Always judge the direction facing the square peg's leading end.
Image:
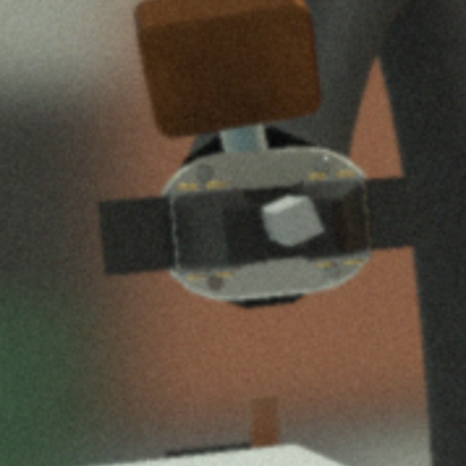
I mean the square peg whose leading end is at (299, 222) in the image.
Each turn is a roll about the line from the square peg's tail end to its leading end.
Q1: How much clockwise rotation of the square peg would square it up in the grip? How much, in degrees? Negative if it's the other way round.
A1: 19
